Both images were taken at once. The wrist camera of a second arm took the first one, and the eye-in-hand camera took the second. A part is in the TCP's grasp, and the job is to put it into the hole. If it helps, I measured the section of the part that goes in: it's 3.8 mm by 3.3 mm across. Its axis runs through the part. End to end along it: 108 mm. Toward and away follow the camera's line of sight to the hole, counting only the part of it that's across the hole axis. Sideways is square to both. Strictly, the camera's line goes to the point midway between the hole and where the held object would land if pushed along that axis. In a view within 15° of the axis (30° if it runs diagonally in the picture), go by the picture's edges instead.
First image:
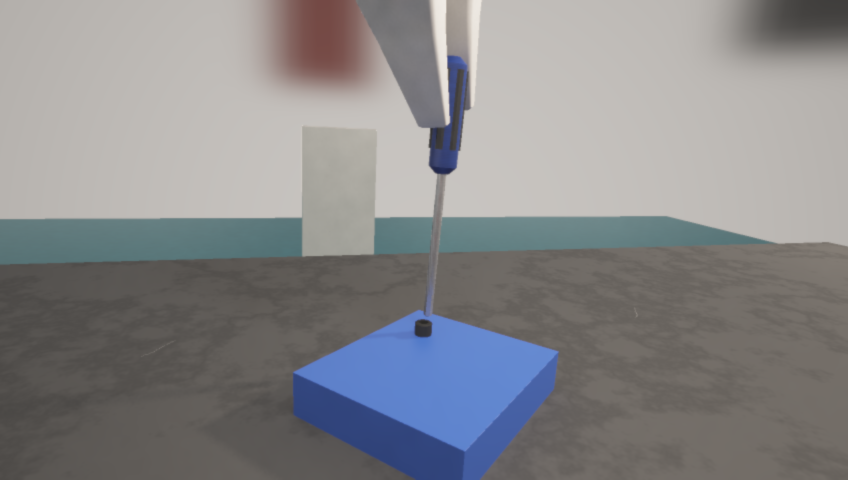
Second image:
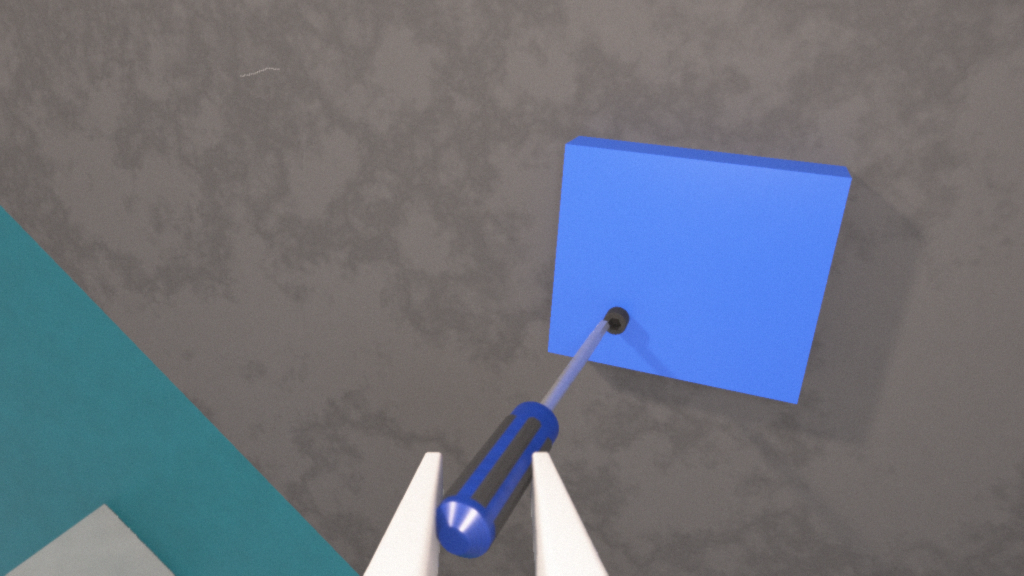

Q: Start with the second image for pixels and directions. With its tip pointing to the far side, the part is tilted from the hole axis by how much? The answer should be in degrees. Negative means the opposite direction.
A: 1
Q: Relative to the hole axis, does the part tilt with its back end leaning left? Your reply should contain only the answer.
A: Yes
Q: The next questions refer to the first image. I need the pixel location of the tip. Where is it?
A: [427, 315]
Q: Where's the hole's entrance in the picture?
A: [423, 322]
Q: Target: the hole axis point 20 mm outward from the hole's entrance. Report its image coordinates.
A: [426, 278]
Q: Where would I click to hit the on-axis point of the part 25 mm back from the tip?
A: [433, 260]
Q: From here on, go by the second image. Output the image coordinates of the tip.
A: [604, 325]
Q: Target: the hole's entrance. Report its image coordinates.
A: [614, 324]
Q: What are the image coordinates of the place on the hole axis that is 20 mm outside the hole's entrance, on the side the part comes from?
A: [600, 350]
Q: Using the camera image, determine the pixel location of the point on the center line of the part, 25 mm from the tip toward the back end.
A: [582, 356]
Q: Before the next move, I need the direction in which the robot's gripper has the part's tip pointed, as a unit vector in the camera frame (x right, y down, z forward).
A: [0.36, -0.30, 0.88]
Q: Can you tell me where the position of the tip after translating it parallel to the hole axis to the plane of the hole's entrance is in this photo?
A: [605, 322]
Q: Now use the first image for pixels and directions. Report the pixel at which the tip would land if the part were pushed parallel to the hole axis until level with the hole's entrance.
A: [427, 320]
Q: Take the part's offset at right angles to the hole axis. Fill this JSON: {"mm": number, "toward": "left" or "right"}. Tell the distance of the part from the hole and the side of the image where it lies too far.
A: {"mm": 1.6, "toward": "right"}
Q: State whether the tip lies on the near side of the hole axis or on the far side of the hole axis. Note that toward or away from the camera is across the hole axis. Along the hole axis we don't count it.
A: Far side
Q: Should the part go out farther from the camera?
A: No
